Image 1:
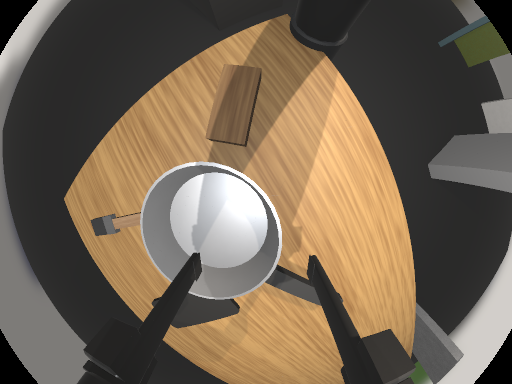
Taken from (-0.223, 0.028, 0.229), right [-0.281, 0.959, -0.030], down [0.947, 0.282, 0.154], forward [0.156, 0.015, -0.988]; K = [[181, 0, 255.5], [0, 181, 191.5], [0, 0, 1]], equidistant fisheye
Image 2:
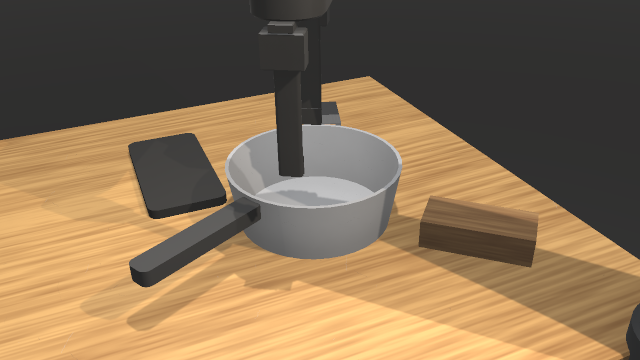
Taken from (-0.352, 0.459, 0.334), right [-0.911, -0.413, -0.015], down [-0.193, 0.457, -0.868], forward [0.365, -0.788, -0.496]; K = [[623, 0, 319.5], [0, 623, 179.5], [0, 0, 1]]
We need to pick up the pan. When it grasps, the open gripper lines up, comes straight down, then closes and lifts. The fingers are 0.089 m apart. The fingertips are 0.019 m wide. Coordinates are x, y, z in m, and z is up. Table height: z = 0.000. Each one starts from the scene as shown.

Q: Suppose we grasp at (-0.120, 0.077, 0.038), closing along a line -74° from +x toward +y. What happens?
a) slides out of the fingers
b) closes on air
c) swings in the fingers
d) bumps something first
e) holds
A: c

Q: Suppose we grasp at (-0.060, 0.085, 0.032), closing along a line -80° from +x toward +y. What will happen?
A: A finger hits the pan on the way in.
